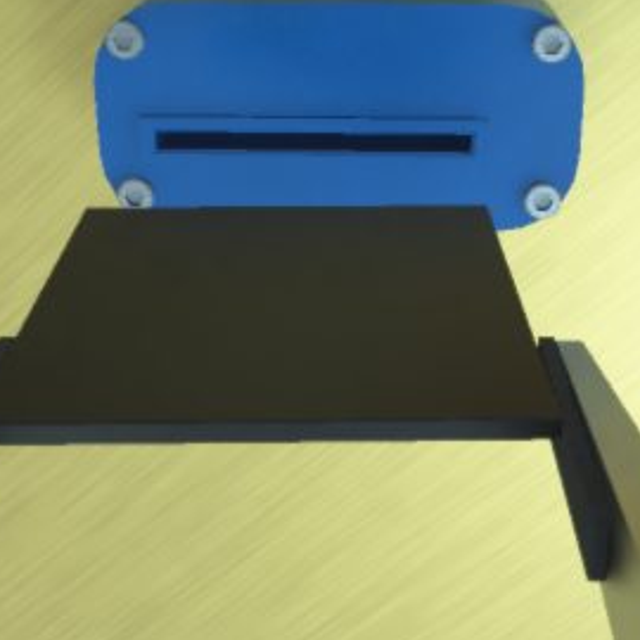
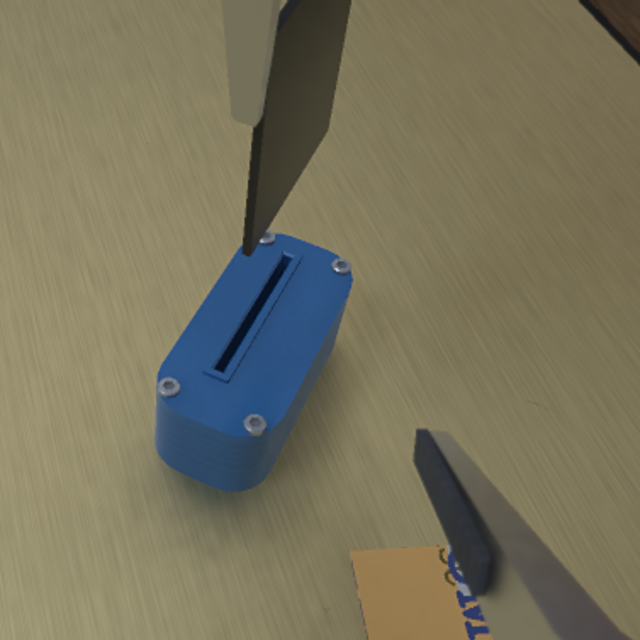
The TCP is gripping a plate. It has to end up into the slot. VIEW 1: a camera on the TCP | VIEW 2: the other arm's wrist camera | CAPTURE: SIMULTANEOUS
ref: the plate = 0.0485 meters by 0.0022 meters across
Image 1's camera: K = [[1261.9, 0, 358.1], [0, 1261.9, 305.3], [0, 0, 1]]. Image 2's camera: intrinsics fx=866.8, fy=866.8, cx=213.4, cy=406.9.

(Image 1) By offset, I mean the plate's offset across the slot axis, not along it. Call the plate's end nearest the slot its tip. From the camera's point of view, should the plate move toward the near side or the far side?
Toward the far side.

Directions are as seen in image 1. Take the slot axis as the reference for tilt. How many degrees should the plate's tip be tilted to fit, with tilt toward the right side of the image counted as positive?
4°

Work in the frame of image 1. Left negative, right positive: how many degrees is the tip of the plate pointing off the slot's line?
-4°
